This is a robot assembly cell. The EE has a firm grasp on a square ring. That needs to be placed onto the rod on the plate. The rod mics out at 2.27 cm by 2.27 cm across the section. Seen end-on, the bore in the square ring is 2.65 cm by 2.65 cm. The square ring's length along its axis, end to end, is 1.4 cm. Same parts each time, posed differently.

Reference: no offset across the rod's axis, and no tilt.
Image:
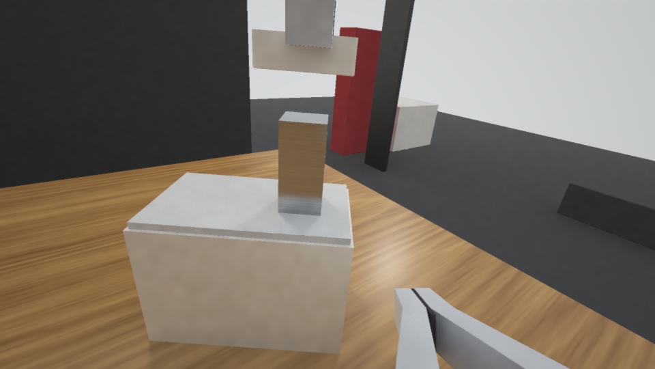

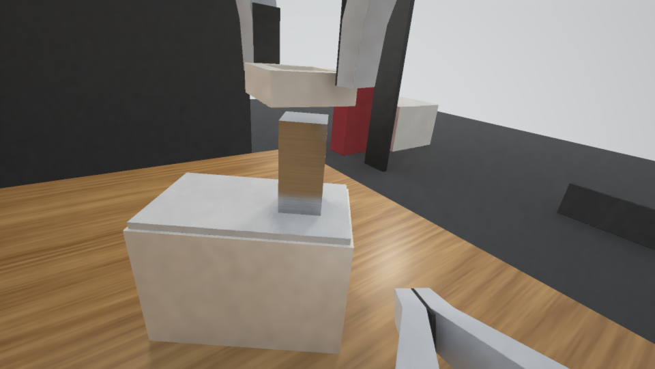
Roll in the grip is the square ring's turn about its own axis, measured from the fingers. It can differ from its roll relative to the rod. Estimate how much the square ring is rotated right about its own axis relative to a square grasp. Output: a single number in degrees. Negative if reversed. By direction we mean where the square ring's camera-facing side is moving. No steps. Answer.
-23
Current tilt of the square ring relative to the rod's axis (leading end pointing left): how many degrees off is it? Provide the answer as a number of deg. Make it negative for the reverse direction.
0
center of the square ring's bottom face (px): [298, 98]
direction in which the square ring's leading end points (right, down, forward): [-0.07, 0.91, 0.41]

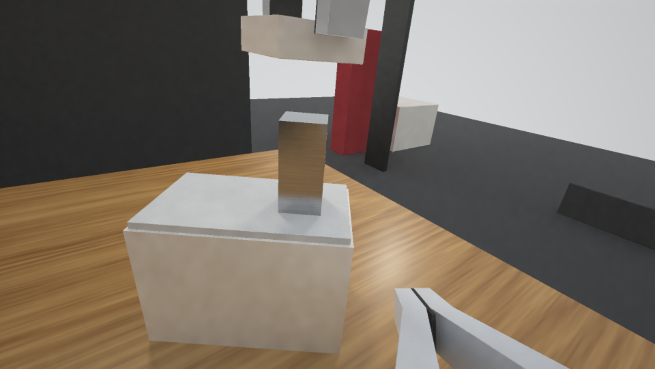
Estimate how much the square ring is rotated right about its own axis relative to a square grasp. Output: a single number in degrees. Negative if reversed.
0
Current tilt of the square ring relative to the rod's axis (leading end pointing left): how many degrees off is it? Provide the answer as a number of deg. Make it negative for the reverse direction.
1
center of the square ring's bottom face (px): [300, 57]
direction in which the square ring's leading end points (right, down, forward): [-0.10, 0.90, 0.42]

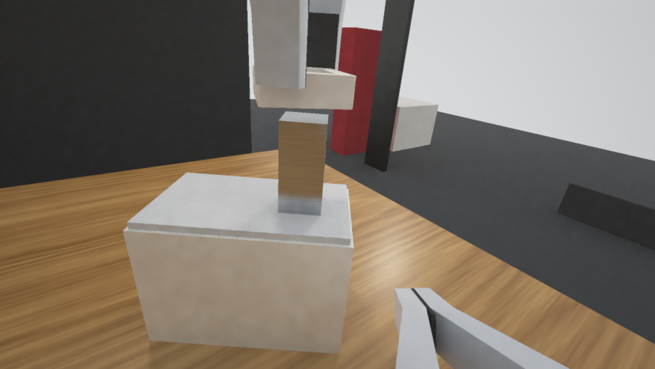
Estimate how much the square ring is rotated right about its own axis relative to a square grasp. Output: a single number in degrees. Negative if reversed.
28
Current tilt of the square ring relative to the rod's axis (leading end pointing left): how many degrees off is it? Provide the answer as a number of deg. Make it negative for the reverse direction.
0
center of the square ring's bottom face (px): [299, 100]
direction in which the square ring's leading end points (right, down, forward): [-0.07, 0.91, 0.41]

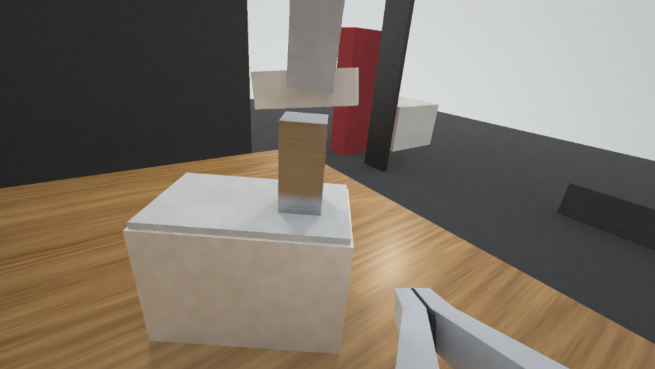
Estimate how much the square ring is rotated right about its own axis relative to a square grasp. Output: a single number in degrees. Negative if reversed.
0
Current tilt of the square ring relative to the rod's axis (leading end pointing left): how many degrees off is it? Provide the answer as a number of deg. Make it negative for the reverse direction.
-6
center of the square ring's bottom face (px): [309, 102]
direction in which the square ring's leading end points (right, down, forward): [0.04, 0.94, 0.35]

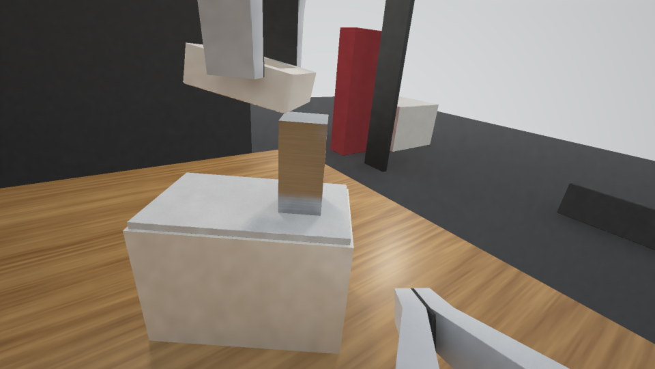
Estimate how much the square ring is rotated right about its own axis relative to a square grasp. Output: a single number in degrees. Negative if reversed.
0
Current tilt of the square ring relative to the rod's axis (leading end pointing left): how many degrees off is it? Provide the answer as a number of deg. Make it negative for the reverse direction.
10
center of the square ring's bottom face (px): [254, 93]
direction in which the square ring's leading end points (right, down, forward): [-0.25, 0.88, 0.39]

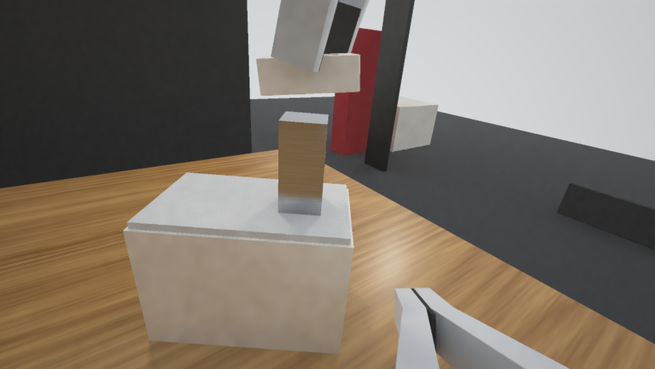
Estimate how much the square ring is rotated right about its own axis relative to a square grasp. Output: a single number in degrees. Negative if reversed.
16
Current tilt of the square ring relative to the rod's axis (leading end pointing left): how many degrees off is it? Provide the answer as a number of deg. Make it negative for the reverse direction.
-6
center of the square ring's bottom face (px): [310, 87]
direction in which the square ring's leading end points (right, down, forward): [0.03, 0.91, 0.41]

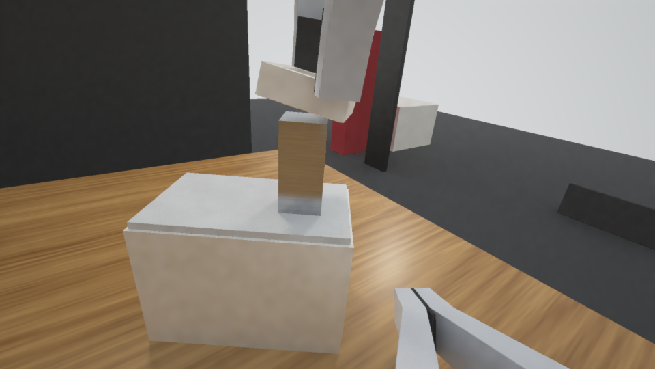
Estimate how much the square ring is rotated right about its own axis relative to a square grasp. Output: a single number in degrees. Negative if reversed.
-26
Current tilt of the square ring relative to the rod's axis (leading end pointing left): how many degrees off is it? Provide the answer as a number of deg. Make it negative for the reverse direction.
12
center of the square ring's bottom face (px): [308, 104]
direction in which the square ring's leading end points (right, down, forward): [-0.28, 0.89, 0.36]
